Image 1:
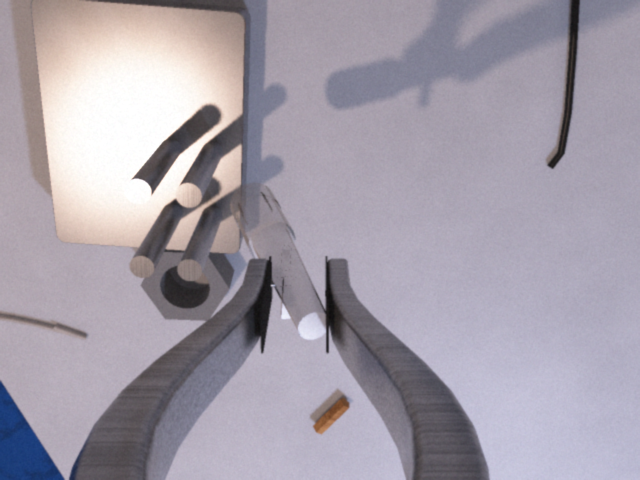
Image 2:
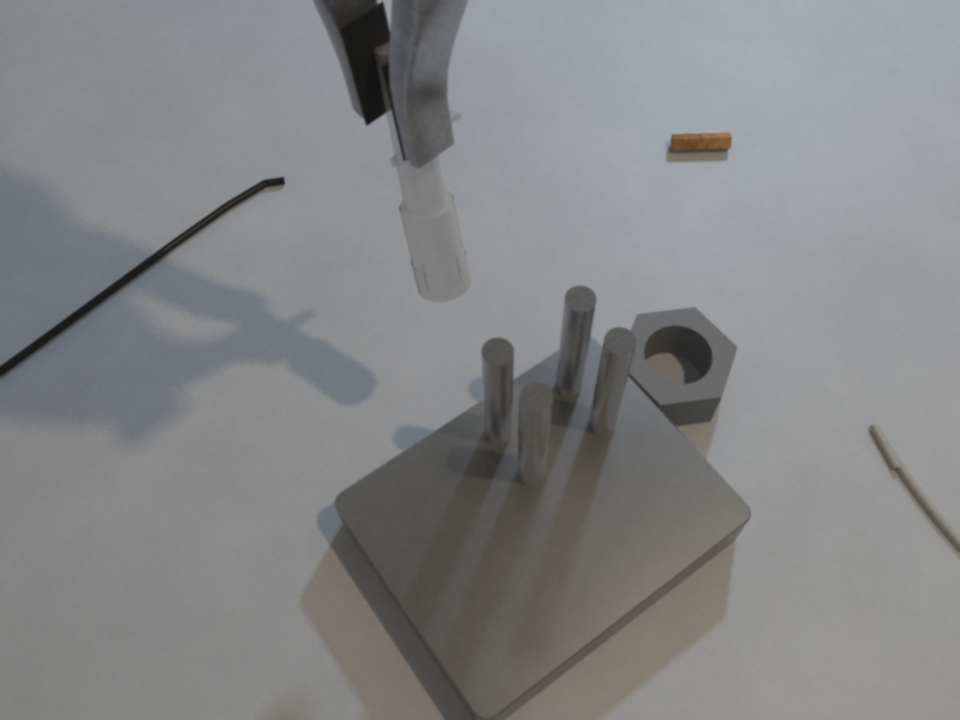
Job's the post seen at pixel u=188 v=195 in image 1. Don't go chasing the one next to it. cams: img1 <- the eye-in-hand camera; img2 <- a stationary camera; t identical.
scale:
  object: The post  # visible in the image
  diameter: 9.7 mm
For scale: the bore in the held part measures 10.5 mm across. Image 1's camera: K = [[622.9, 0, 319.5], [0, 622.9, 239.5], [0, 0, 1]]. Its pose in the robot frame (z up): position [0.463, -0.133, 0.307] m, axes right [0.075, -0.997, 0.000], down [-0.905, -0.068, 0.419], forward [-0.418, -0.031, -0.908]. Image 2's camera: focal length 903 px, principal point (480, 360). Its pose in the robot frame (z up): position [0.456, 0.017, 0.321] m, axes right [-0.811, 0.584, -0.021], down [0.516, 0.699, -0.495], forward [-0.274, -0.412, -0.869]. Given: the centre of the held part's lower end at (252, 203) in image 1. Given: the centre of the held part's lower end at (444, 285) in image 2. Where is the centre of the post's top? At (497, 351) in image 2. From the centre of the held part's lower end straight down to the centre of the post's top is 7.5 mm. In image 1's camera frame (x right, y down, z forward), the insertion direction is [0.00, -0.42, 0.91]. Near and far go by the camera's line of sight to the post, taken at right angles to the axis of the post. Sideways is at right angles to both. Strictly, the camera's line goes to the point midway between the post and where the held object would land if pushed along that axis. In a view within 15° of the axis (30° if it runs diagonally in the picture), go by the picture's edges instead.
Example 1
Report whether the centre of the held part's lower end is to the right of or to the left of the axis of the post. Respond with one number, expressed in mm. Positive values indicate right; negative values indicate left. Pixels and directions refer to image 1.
22.3

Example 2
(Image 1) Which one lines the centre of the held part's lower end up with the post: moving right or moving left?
Left

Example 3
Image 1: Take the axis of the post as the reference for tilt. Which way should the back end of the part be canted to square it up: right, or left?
It should be canted left.
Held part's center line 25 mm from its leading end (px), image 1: (269, 236)
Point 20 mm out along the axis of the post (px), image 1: (177, 216)
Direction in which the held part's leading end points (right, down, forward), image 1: [-0.31, -0.48, 0.82]
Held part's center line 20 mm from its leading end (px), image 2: (432, 230)
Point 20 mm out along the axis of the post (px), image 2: (497, 314)
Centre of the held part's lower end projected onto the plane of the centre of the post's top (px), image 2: (445, 299)
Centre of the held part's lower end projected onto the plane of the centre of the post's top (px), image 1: (254, 195)

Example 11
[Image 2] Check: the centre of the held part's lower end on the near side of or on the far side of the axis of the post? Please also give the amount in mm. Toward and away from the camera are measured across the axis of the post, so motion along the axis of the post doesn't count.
19.4 mm to the far side

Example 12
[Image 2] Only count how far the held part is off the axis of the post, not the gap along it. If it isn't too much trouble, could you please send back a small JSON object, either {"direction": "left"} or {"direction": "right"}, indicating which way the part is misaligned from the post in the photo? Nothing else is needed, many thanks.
{"direction": "left"}
